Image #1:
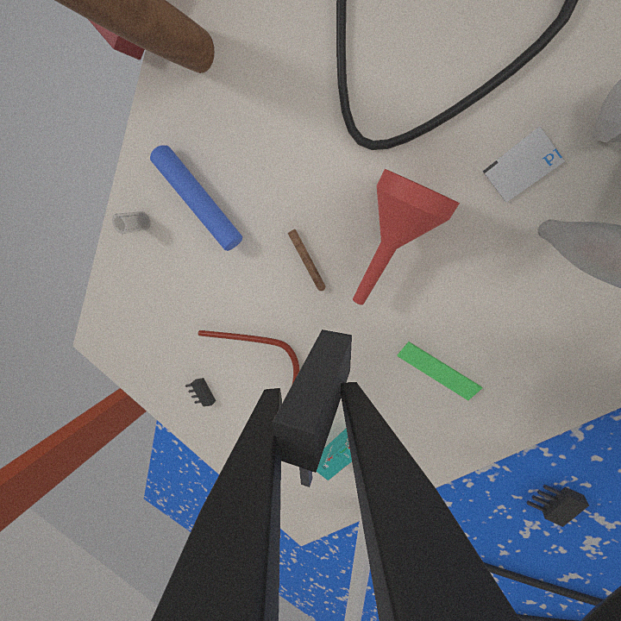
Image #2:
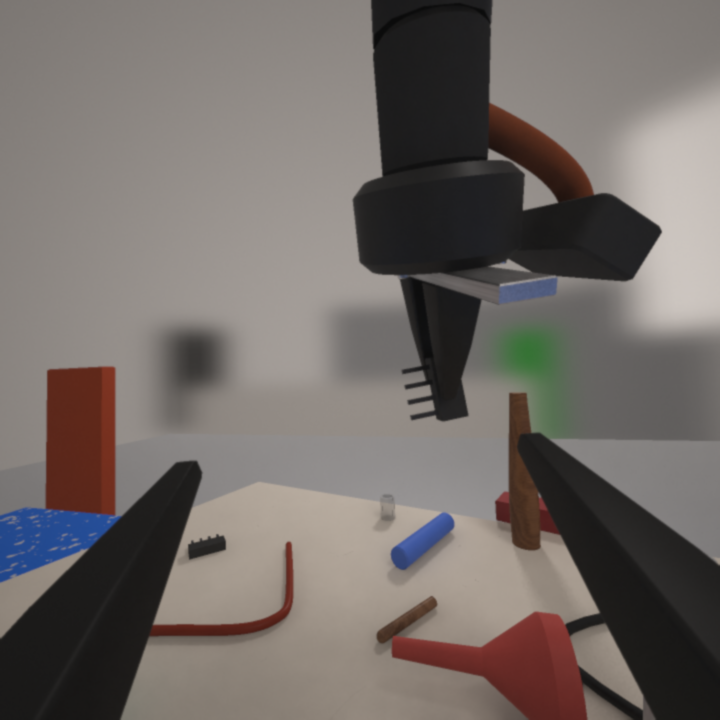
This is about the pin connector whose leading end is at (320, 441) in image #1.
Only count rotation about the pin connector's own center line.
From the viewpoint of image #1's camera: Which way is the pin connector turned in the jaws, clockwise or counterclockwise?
Clockwise
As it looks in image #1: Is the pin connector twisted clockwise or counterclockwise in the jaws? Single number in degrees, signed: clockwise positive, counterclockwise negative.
23
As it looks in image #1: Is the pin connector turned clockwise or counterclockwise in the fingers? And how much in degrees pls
Clockwise, 23°
